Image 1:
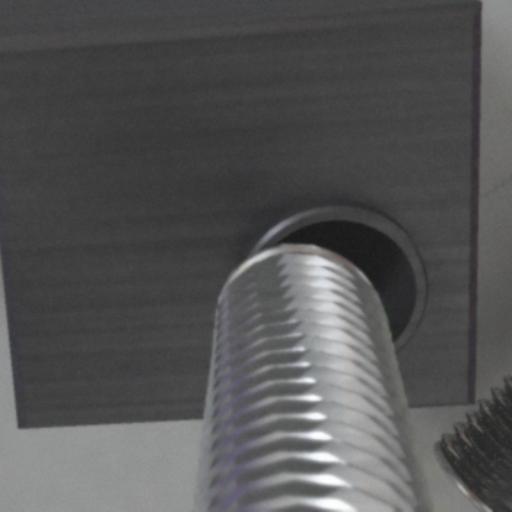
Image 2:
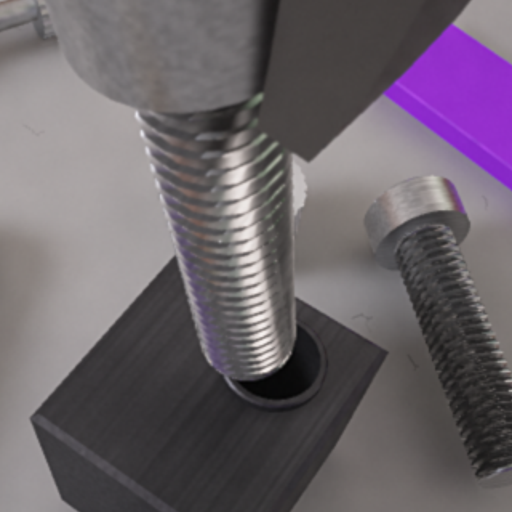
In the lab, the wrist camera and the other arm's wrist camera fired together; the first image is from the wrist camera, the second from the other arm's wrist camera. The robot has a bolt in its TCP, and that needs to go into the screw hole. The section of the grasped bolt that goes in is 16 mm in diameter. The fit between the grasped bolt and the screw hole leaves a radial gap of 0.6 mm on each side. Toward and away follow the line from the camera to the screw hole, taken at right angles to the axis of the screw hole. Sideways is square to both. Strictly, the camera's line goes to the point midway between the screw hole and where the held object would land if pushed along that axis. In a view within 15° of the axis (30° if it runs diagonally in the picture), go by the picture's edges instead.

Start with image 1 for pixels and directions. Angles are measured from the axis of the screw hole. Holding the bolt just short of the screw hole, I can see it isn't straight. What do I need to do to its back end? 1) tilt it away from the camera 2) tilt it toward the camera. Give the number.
1
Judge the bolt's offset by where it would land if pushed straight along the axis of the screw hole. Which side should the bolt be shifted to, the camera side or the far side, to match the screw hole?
The far side, 5.0 mm.
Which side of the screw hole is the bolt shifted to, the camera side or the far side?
The camera side, 5.0 mm.
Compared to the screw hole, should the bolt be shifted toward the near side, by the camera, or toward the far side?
Toward the far side, 5.0 mm.
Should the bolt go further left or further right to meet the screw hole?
right
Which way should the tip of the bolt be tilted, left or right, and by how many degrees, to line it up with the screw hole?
Left, 7 degrees
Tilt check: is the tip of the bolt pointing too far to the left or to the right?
right
